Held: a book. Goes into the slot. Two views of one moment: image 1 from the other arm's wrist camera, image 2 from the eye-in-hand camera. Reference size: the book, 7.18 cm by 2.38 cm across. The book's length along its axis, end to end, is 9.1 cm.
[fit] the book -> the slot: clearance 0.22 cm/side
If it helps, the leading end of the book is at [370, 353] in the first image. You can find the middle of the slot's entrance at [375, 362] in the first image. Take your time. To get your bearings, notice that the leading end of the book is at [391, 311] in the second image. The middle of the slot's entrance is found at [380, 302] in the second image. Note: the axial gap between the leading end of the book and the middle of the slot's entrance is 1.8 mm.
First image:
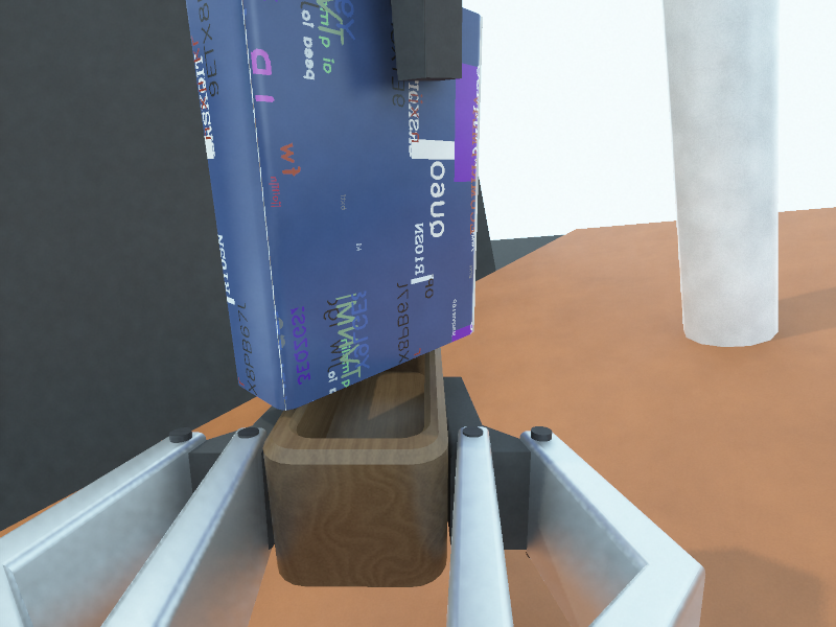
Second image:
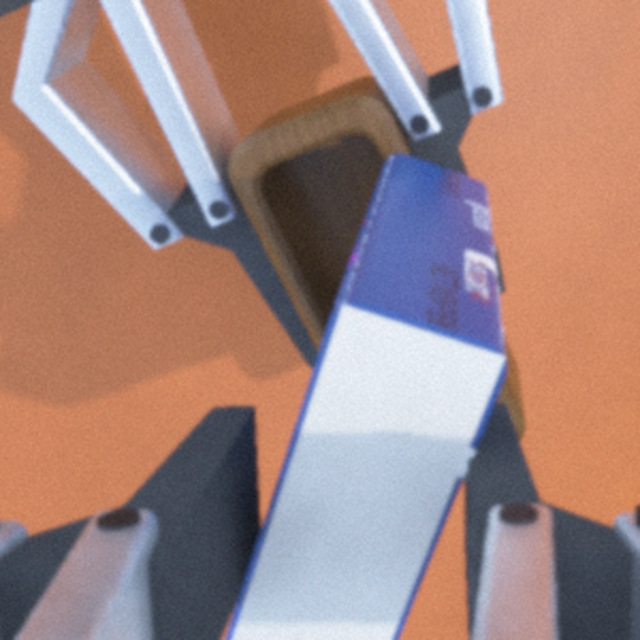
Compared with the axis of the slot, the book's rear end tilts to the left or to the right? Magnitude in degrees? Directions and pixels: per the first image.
0 deg
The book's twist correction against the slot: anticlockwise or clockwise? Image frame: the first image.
The twist correction is anticlockwise.
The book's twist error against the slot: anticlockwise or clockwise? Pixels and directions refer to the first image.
The twist error is clockwise.
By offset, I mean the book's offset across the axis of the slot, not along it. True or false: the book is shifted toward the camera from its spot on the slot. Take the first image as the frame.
False
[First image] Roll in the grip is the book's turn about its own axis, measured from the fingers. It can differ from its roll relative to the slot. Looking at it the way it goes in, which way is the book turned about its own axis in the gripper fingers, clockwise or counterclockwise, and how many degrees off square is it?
19° clockwise
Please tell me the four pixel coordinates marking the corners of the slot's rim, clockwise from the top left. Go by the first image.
[348, 322], [424, 322], [424, 434], [289, 434]
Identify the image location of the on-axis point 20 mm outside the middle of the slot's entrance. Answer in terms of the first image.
[373, 295]
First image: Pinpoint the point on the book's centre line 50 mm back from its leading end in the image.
[362, 175]
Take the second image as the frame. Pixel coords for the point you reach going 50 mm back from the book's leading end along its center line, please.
[371, 412]
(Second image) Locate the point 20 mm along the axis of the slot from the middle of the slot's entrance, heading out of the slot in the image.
[373, 336]
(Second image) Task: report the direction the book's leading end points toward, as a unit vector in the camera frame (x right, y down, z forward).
[-0.03, -0.35, 0.94]
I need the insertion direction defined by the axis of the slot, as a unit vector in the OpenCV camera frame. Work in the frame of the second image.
[-0.03, -0.36, 0.93]
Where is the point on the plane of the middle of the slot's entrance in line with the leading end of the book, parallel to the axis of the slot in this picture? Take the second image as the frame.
[391, 308]
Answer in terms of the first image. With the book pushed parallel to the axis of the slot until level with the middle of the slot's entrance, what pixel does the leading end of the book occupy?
[370, 359]
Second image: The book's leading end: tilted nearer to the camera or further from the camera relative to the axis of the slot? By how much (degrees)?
0 deg
